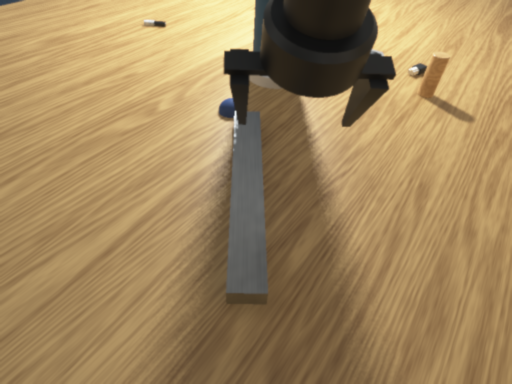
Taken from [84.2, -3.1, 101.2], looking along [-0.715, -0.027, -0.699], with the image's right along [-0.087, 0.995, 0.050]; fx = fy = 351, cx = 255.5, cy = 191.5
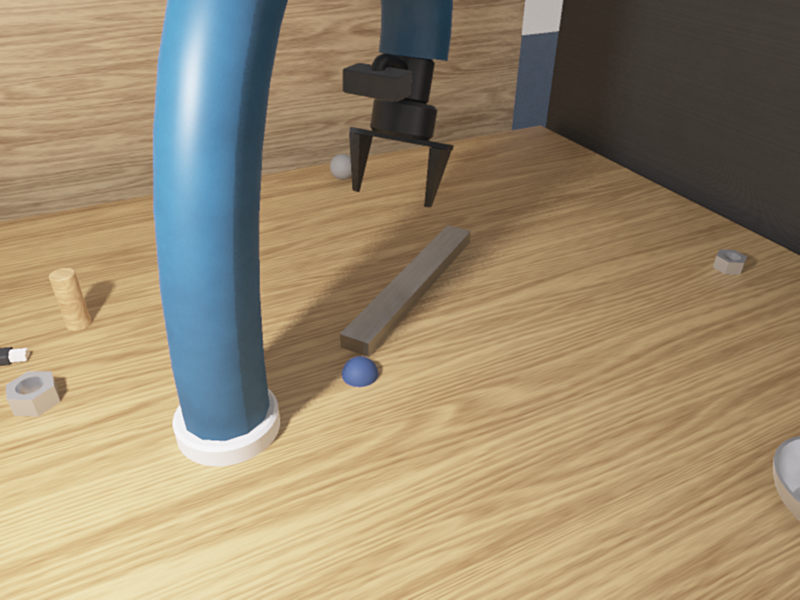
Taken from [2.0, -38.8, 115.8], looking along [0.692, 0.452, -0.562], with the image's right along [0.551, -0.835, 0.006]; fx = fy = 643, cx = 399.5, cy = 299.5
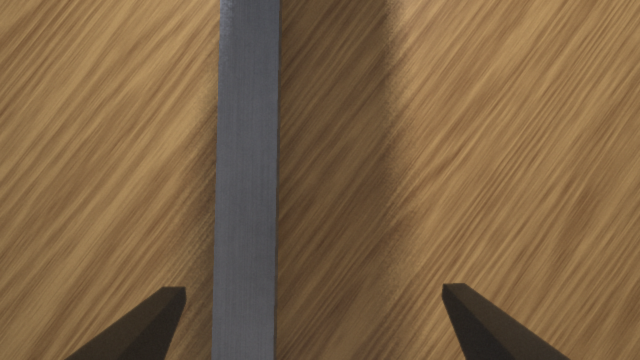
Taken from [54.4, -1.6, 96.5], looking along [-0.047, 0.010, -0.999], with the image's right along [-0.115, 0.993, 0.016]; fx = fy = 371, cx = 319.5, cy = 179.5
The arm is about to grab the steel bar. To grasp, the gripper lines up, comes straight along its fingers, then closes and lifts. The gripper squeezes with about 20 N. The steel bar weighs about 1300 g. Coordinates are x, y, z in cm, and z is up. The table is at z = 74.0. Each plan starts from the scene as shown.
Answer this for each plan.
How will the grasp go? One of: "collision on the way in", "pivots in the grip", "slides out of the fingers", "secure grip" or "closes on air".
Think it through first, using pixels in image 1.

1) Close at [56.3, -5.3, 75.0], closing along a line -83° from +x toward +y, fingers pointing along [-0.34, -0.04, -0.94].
Open fingertips: [206, 183] and [284, 184]
Their height above the table: 1.0 cm
Way in: clear.
The fingers overlap it by 0.9 cm from their tips.
Width at the pads: 3.3 cm
Once gripped, the pads press on it head-on.
Weight: about 1300 g
Center of mass: [247, 184]
The pads can hold that.
Answer: secure grip

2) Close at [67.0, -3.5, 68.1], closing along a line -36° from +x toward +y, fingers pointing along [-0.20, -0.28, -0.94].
Open fingertips: [220, 339] and [276, 280]
Their height above the table: -5.9 cm
Way in: a finger hits the table at [302, 262].
Answer: collision on the way in

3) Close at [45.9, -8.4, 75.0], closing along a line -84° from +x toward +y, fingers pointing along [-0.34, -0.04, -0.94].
Open fingertips: [198, 126] and [263, 129]
Their height above the table: 1.0 cm
Way in: clear.
The fingers overlap it by 0.9 cm from their tips.
Width at the pads: 3.4 cm
Once gripped, the pads press on it about 5° from head-on.
Weight: about 1300 g
Center of mass: [247, 184]
That's more twist than the pads can resist.
Answer: pivots in the grip
